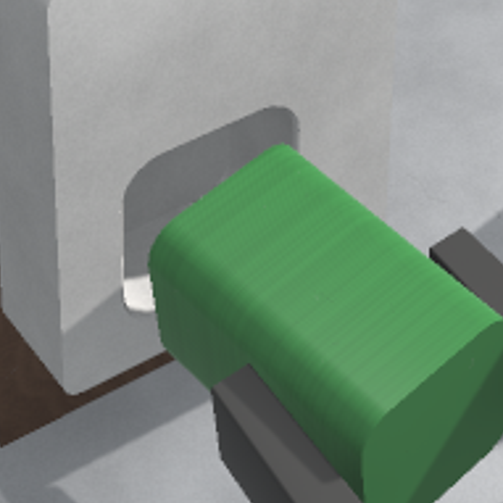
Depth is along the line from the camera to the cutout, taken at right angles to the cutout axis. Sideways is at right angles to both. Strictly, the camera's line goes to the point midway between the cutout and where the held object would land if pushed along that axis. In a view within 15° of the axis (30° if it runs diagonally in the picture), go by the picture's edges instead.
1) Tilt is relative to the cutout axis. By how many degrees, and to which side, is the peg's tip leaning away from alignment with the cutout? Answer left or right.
5 degrees, left
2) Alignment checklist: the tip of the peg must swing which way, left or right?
right
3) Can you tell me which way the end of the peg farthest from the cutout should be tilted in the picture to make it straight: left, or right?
Left
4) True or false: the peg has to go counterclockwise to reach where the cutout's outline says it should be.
False.
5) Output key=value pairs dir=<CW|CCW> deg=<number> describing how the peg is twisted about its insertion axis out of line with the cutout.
dir=CCW deg=9
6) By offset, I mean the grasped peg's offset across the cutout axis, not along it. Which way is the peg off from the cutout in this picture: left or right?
left
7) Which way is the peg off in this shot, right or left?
It's off to the left.
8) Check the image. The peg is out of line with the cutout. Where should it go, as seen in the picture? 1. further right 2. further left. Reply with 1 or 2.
1
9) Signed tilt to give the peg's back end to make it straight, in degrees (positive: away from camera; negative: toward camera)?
-6°
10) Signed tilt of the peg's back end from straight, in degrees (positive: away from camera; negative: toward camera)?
+6°
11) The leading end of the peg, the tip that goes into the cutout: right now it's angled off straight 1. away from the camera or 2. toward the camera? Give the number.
2
